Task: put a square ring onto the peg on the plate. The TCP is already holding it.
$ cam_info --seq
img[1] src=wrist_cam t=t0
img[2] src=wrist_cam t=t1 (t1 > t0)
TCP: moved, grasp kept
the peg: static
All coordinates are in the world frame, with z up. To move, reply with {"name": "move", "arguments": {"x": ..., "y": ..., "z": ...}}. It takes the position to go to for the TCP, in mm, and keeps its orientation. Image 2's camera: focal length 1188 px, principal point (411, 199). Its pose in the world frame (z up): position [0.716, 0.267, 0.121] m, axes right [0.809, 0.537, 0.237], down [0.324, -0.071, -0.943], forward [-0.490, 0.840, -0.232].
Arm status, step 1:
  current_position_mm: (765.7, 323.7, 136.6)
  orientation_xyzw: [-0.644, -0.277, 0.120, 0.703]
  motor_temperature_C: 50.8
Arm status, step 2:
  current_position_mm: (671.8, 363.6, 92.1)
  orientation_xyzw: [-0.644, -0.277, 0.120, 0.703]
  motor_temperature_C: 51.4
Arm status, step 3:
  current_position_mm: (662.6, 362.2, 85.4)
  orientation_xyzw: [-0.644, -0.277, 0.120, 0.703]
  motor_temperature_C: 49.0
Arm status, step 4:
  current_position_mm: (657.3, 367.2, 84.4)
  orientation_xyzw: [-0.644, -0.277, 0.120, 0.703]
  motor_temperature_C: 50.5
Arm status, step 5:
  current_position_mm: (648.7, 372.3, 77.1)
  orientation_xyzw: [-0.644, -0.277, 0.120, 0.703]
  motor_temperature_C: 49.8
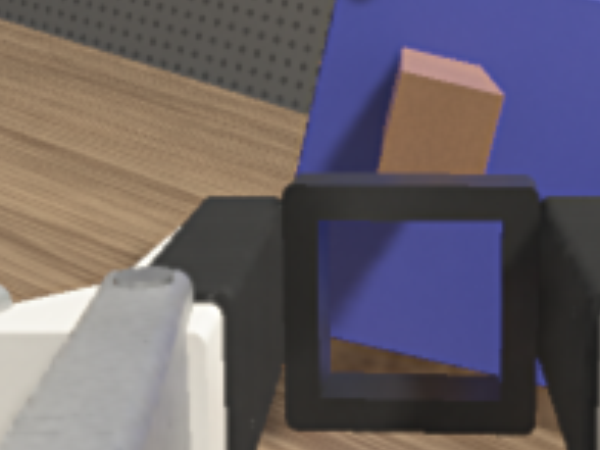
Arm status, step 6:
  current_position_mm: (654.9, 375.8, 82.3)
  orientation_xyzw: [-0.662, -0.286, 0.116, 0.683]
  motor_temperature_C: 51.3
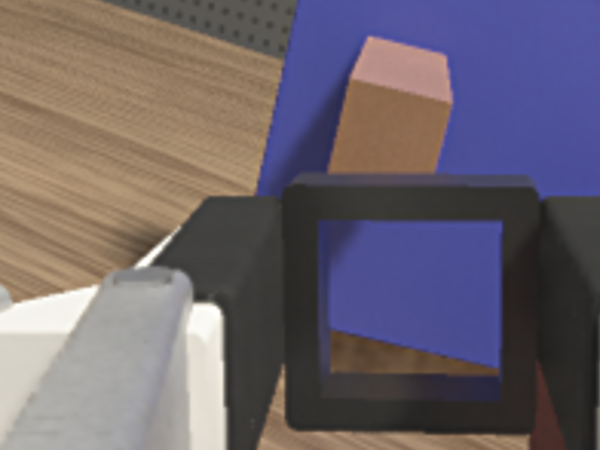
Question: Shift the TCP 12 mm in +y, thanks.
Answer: {"name": "move", "arguments": {"x": 654.9, "y": 387.8, "z": 82.3}}
